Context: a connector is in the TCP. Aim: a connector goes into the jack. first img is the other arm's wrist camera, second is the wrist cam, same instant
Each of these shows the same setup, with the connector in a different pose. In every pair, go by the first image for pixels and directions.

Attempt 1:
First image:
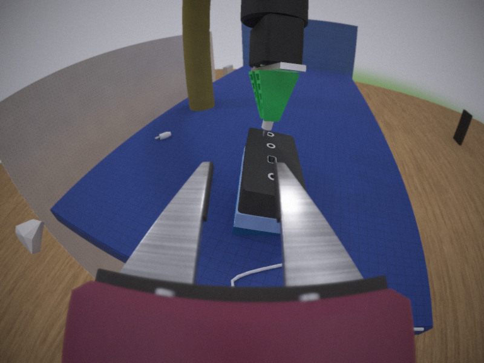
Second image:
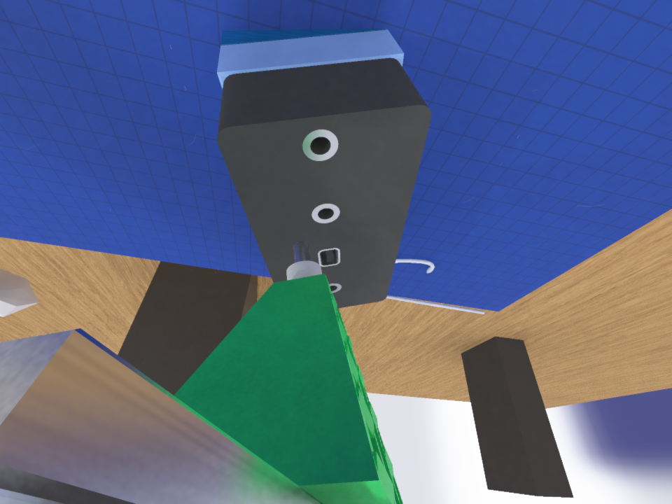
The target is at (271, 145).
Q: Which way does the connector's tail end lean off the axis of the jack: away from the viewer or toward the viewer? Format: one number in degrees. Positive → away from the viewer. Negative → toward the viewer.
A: 0
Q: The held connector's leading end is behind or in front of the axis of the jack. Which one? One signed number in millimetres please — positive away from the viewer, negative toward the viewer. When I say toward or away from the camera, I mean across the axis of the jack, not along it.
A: -3.2
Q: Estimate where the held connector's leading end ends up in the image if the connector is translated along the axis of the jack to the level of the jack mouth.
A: (262, 144)
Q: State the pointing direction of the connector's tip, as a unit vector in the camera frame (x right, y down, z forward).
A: [-0.17, 0.75, 0.64]

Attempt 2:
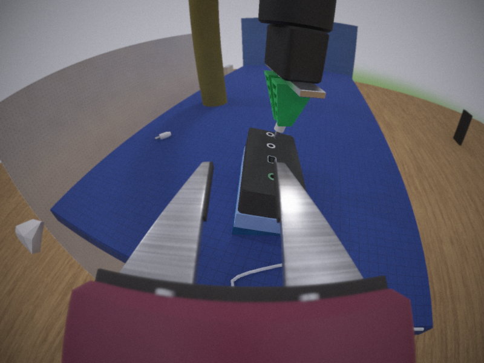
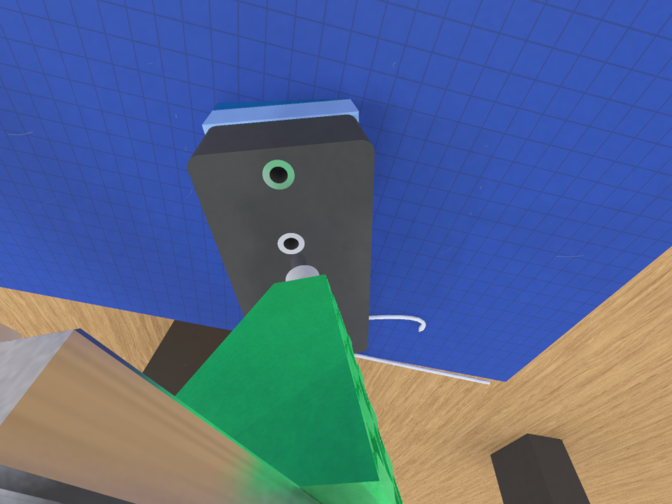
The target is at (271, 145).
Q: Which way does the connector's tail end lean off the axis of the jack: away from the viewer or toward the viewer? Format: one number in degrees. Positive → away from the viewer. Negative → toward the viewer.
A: +3
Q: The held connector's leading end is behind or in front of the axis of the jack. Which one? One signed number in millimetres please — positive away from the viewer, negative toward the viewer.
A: +1.2
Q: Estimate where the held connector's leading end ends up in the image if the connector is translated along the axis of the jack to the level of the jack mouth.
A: (273, 145)
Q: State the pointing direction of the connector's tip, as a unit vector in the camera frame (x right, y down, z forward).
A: [-0.29, 0.74, 0.61]

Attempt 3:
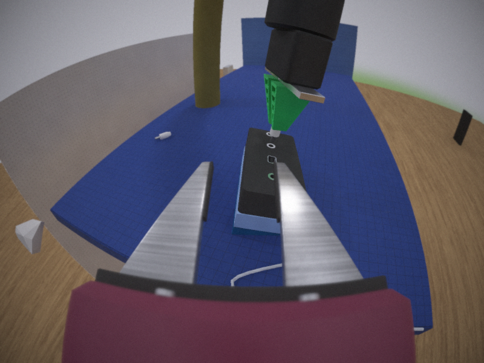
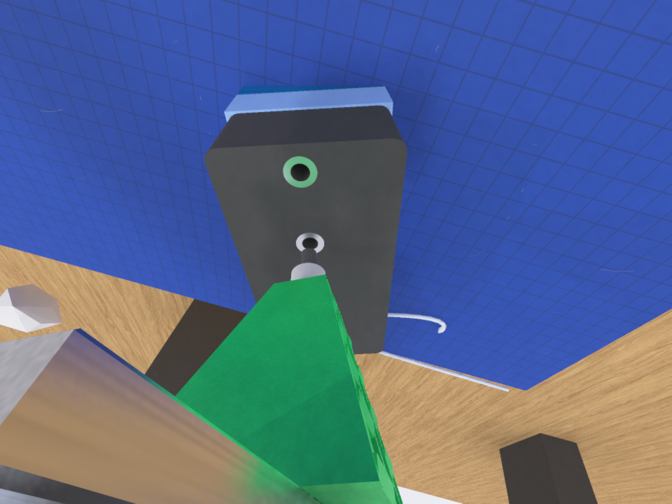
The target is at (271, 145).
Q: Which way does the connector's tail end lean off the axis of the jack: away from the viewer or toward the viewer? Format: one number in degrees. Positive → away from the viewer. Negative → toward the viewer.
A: -2
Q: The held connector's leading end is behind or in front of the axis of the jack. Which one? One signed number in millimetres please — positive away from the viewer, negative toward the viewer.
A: +0.1
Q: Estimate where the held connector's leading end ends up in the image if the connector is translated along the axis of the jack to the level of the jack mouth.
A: (270, 145)
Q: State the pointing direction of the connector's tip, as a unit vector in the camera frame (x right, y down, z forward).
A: [-0.18, 0.72, 0.67]

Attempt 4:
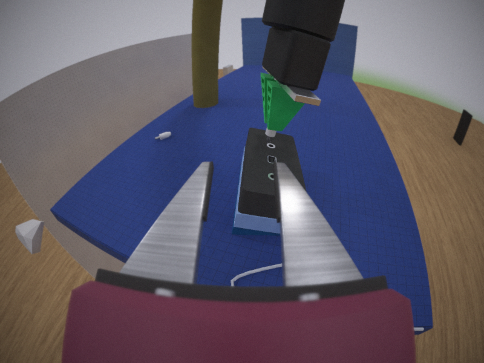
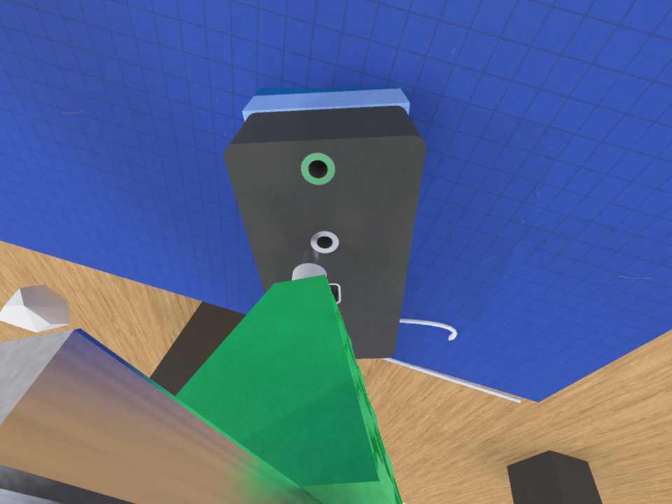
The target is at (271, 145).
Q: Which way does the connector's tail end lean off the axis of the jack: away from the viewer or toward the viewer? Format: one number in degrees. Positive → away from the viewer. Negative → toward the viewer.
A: -2
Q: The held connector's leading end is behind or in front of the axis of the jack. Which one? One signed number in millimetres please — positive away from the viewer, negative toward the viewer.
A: -1.9
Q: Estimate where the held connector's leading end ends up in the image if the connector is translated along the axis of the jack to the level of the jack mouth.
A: (267, 145)
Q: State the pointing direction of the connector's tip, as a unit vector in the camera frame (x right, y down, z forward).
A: [-0.17, 0.72, 0.67]

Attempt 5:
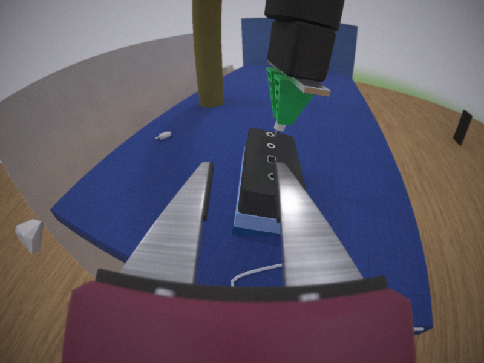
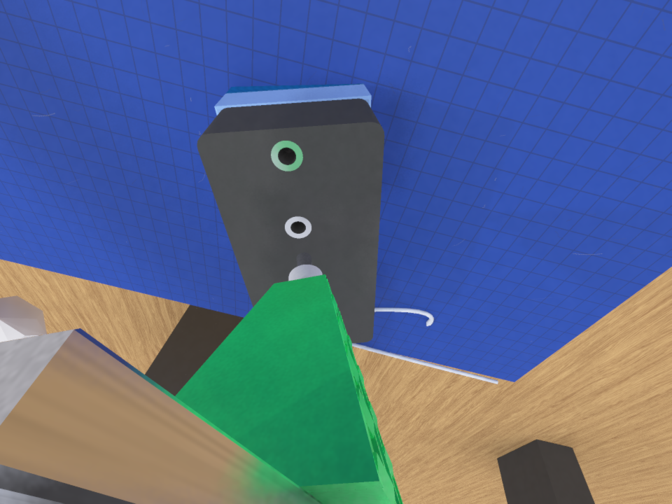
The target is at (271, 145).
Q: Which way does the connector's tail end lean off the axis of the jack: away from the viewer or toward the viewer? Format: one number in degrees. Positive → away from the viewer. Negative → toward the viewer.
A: +2
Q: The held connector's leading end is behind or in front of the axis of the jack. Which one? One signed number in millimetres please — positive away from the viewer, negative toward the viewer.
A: -2.9
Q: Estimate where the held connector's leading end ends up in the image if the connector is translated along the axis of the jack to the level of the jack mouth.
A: (272, 147)
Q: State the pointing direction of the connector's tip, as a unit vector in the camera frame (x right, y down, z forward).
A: [-0.24, 0.74, 0.63]

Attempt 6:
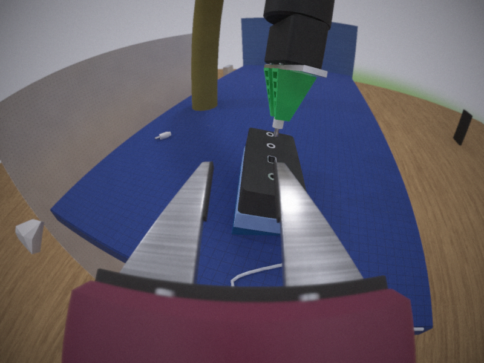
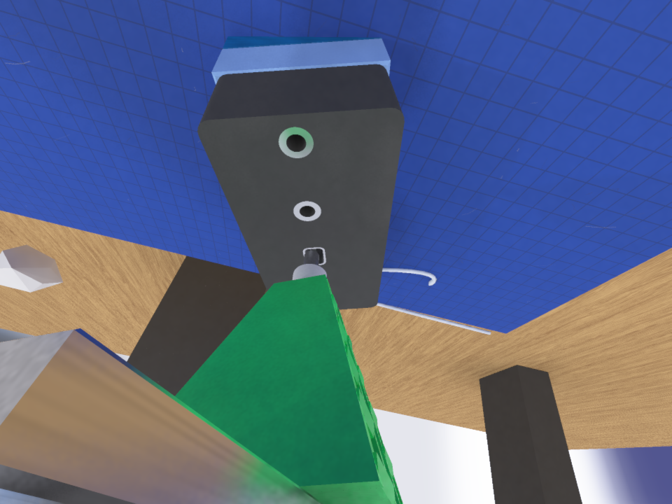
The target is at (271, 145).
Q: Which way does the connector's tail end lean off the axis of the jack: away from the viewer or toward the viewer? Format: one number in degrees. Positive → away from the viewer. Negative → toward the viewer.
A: +11
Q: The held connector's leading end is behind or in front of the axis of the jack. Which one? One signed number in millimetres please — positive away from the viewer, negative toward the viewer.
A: -6.1
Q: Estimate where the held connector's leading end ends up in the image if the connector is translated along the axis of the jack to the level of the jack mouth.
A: (272, 148)
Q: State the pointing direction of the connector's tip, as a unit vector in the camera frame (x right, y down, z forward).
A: [-0.14, 0.87, 0.48]
